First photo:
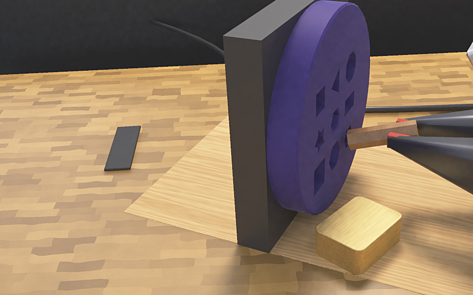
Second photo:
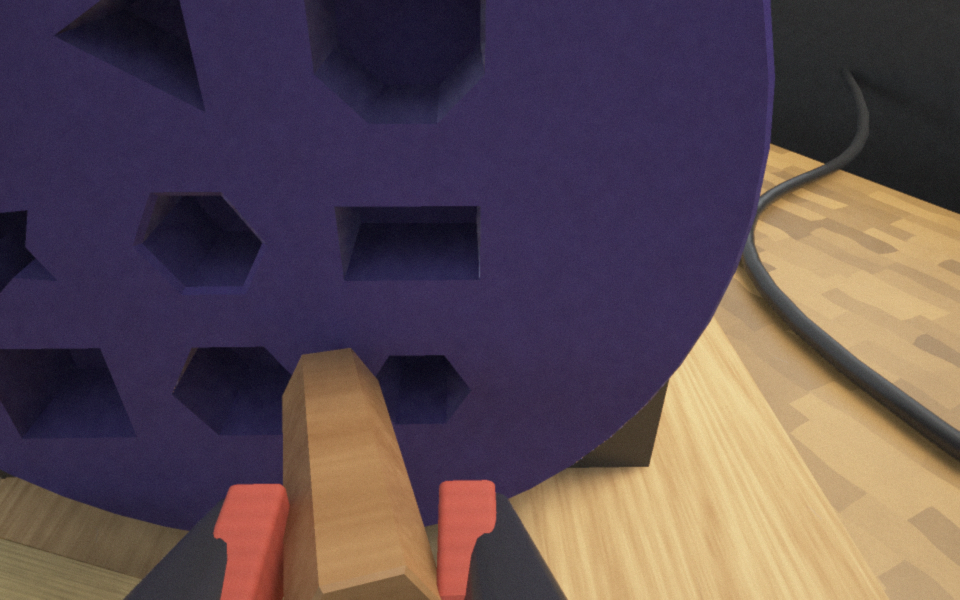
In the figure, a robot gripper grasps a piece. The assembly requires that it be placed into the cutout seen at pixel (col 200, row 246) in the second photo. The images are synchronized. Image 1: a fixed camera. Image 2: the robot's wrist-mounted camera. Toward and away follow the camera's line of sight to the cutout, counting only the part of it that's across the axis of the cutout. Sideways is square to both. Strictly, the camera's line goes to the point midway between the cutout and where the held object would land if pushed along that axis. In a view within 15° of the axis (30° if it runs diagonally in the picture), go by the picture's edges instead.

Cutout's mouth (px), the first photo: (335, 120)
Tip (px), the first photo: (348, 140)
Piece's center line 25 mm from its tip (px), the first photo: (379, 135)
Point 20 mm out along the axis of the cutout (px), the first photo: (360, 125)
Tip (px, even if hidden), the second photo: (331, 386)
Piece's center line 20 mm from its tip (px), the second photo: (340, 448)
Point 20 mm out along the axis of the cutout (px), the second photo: (148, 318)
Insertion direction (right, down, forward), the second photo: [-0.03, -0.55, 0.83]
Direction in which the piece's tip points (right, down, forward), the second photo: [-0.29, -0.33, 0.90]
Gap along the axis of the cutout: 4.9 mm
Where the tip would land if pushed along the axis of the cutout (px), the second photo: (335, 368)
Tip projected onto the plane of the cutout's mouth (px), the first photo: (342, 139)

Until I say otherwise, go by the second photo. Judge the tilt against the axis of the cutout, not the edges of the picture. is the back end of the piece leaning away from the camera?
no

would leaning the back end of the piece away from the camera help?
yes

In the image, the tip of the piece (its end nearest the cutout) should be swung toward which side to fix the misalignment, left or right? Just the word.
right

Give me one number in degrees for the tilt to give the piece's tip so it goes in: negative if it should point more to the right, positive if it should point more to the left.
-7°

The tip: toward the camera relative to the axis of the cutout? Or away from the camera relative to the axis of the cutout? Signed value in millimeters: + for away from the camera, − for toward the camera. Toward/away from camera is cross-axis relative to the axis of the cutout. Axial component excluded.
+14.0

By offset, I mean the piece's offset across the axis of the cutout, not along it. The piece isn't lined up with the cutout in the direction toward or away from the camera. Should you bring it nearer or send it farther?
Nearer
